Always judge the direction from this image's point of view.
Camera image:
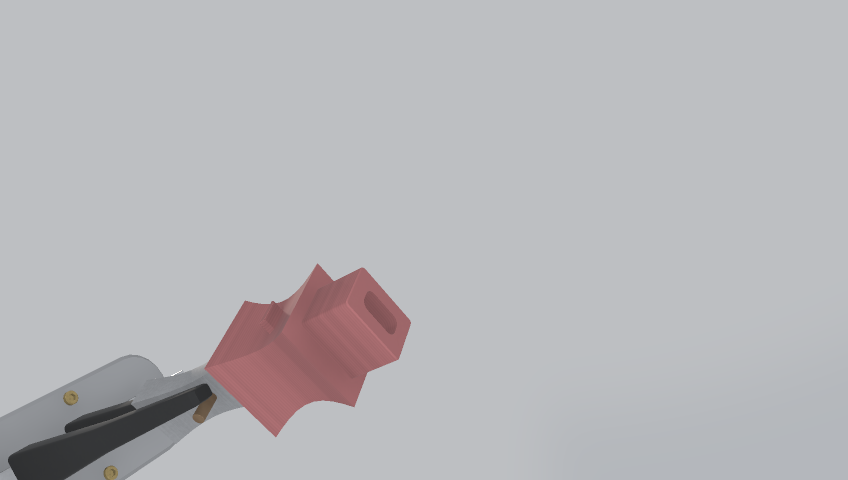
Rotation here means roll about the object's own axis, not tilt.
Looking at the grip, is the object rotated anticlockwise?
yes
